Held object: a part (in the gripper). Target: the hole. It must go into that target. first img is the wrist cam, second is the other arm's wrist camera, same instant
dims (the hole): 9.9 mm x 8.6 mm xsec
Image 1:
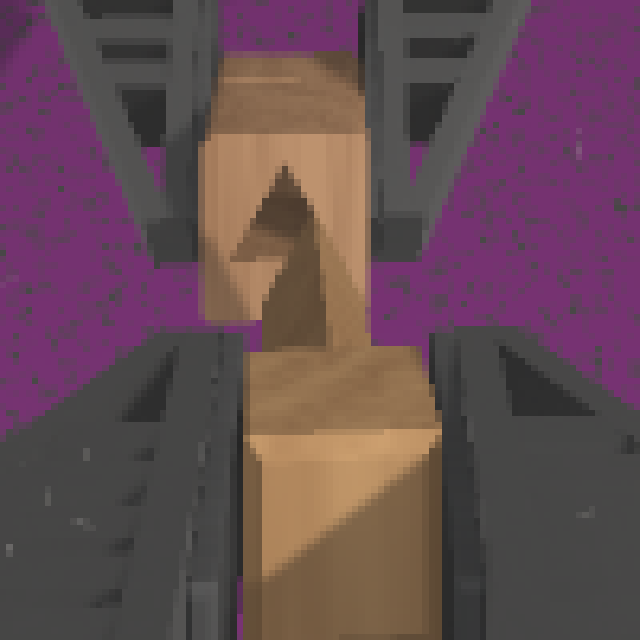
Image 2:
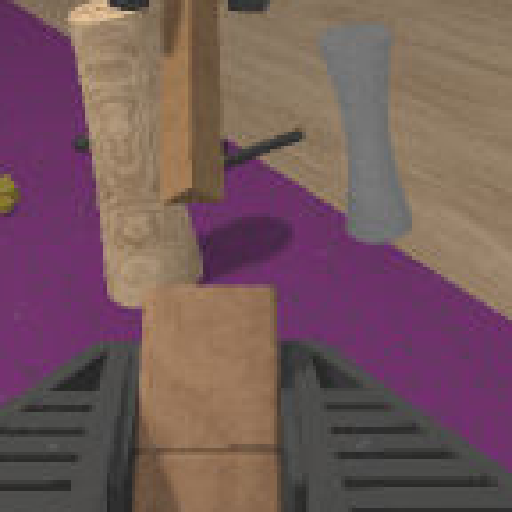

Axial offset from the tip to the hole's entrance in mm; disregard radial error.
12.1 mm
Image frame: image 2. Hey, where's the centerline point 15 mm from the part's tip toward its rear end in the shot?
[190, 83]
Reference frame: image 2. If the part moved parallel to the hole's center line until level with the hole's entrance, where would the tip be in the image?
[188, 302]
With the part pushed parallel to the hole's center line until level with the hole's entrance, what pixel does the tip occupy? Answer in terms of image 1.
[313, 208]
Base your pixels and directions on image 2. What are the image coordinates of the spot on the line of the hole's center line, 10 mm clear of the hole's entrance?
[211, 219]
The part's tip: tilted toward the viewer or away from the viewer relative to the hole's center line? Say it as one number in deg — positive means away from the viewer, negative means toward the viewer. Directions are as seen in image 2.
5.1
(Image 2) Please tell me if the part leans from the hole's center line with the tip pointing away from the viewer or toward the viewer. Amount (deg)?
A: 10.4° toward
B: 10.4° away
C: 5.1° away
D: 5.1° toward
C
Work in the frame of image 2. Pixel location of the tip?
[192, 198]
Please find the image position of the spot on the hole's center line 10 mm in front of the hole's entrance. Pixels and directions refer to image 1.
[282, 277]
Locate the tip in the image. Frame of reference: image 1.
[313, 269]
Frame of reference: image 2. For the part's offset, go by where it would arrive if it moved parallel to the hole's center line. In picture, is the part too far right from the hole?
No
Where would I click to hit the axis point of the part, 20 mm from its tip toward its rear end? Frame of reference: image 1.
[324, 370]
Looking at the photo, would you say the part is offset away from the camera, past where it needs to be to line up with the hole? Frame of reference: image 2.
No
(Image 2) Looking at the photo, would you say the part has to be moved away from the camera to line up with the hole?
Yes
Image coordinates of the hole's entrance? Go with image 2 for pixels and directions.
[210, 305]
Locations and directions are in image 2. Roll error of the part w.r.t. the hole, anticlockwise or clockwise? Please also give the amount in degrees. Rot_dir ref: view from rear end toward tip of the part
clockwise, 0.2°
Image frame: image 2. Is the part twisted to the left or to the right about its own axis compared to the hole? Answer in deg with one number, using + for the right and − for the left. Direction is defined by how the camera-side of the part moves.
-0.2
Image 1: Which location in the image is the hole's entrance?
[284, 227]
